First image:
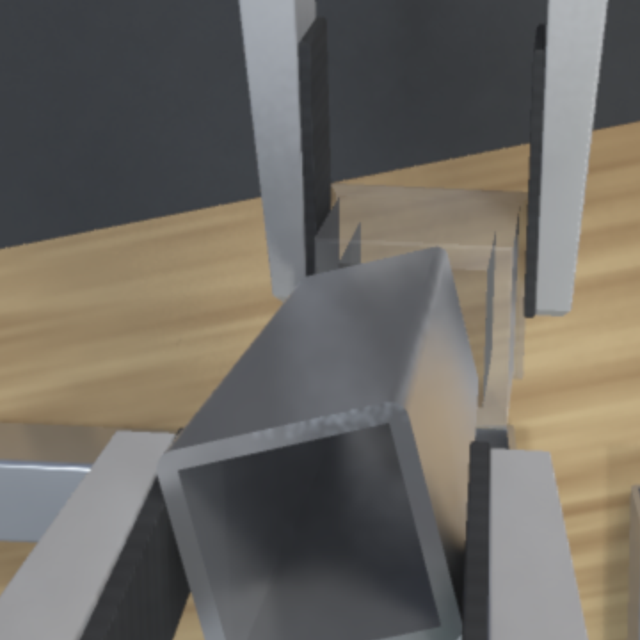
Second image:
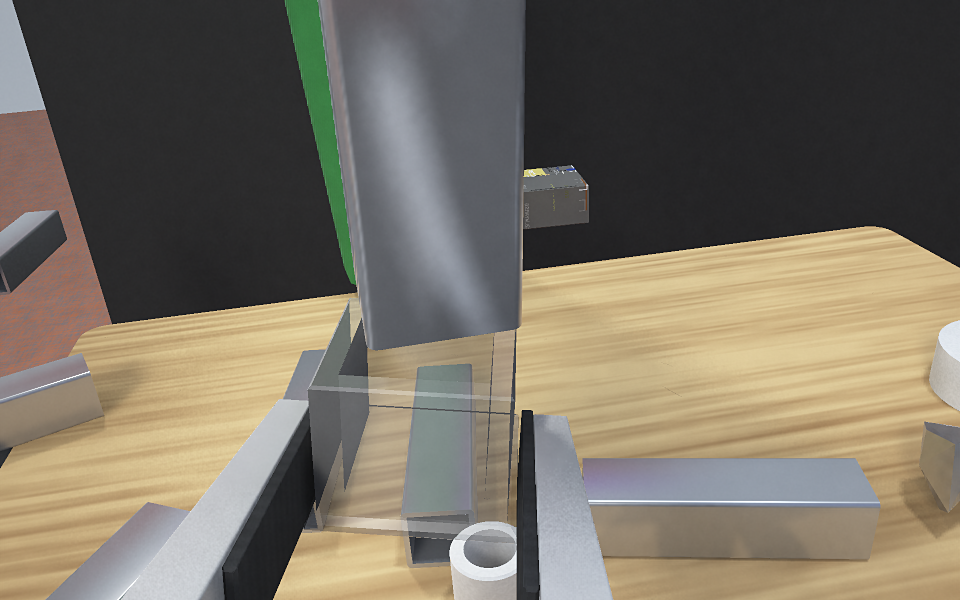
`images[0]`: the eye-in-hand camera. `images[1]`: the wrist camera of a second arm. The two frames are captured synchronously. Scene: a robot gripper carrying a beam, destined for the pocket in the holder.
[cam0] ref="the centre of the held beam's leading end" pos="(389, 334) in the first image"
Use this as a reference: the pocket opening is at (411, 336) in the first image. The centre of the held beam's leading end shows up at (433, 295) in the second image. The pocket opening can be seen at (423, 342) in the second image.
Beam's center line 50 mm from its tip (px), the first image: (347, 448)
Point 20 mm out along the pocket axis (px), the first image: (392, 395)
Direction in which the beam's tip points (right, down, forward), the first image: [0.04, -0.17, 0.98]
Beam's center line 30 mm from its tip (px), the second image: (419, 78)
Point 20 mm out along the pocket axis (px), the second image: (423, 211)
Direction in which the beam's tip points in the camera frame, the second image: [0.02, 0.82, 0.57]
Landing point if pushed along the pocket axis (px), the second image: (433, 356)
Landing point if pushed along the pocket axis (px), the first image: (398, 309)

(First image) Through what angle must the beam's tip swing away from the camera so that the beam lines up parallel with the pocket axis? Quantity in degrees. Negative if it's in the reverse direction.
-10

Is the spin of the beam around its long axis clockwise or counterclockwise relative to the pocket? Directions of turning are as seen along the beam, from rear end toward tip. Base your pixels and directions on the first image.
Counterclockwise

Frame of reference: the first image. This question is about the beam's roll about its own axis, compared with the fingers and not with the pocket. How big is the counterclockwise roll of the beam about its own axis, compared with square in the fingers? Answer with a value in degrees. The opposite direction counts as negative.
16

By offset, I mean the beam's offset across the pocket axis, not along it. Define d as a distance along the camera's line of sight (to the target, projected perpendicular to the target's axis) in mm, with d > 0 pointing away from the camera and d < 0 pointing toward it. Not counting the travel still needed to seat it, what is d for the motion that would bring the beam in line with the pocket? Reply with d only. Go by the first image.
3.2

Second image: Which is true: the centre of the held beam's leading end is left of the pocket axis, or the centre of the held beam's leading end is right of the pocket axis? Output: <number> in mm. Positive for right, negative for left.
1.5

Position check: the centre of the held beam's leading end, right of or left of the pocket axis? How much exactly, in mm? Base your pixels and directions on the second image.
Right, 1.5 mm
